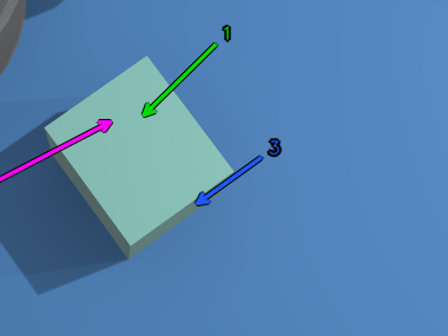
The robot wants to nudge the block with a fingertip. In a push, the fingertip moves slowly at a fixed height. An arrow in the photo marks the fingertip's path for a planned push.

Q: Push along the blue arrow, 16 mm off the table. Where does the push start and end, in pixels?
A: From [260, 157] to [197, 203]

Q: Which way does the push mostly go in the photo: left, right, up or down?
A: left

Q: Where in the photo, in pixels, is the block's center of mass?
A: [137, 162]

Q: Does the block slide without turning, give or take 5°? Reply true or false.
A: false
